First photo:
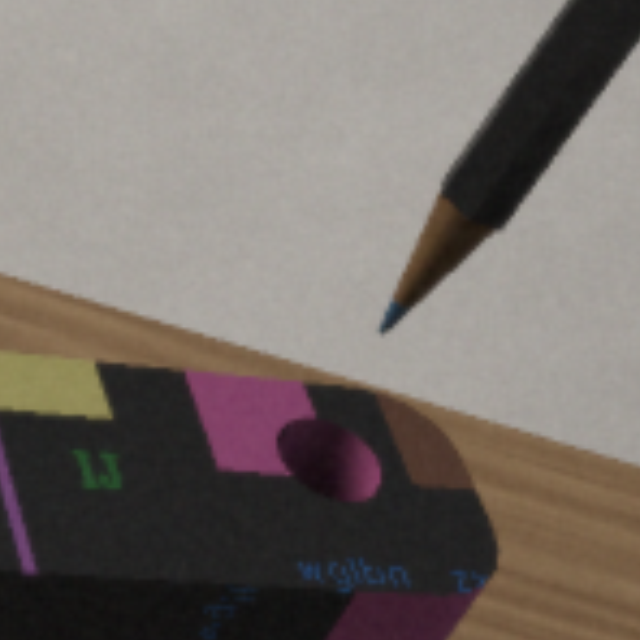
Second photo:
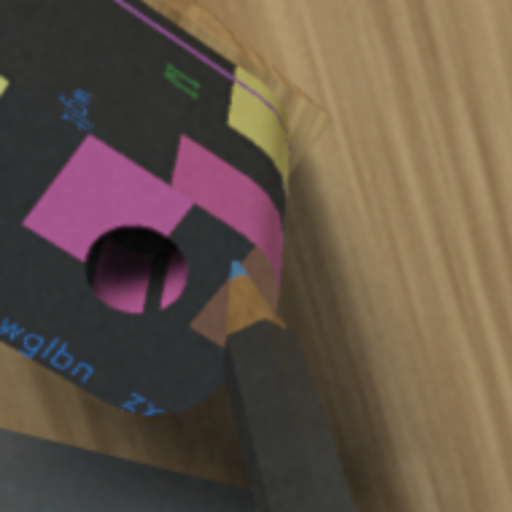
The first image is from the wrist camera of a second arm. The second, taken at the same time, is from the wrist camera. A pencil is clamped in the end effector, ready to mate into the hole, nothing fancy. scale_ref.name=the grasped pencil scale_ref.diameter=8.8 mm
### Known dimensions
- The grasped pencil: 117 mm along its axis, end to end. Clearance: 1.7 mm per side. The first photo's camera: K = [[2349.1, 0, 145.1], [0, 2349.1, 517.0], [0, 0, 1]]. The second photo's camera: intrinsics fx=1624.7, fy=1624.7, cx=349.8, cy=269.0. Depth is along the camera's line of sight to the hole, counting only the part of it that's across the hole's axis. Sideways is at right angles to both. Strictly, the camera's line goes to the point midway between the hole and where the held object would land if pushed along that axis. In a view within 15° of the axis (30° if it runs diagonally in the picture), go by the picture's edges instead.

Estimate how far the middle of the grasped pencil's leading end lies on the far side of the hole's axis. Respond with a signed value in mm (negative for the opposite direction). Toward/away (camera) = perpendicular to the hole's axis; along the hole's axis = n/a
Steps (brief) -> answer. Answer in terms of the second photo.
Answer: The second photo: leading end at [235, 264], hole at [135, 269]
The first photo: leading end at [381, 332], hole at [329, 459]
Let g be the gap along the axis, d the offset away from the second photo's camera, and s the offset to the right in the second photo
s ≈ 11.3 mm
In the second photo it looks -3.0 mm out along the axis: 0.52 g + 0.85 d - 0.05 s = -3.0
In the first photo it looks 14.8 mm out along the axis: 0.79 g - 0.27 d + 0.55 s = 14.8
Solving: g = 8.2 mm, d = -7.9 mm
So: -7.9
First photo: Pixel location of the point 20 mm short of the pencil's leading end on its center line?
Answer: [483, 188]
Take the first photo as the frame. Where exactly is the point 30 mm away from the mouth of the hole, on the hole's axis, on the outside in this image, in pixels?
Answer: [452, 253]
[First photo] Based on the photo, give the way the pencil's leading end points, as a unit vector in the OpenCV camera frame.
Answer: [-0.48, 0.71, 0.51]
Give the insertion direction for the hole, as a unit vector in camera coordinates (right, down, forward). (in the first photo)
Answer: [-0.36, 0.66, 0.66]
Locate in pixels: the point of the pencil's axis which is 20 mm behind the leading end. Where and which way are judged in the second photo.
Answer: [263, 364]
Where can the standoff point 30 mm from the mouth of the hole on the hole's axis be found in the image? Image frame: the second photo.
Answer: [102, 417]
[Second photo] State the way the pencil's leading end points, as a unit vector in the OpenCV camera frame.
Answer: [-0.20, -0.52, 0.83]
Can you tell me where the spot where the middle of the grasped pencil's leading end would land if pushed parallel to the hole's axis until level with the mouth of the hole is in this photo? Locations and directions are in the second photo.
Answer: [239, 229]
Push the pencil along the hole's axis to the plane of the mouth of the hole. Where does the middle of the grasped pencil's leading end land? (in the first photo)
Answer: [350, 384]
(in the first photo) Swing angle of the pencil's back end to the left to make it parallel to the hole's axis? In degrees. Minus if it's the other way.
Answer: 4
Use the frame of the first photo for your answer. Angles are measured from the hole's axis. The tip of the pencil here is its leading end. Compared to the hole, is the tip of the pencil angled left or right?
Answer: Left.
